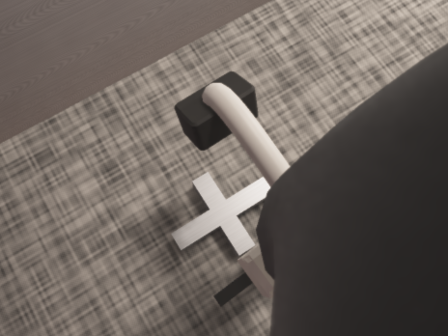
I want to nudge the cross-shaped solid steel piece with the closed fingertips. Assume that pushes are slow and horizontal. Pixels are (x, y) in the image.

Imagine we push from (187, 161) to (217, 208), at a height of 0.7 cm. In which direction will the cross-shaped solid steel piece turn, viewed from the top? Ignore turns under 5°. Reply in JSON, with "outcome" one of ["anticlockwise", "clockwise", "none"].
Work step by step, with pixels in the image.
In the image, it goes mostly down.
The center of mass is at (222, 214).
The push's line passes through the center of mass.
Pushing down, through the center of mass, slides it with almost no turn.
Answer: {"outcome": "none"}
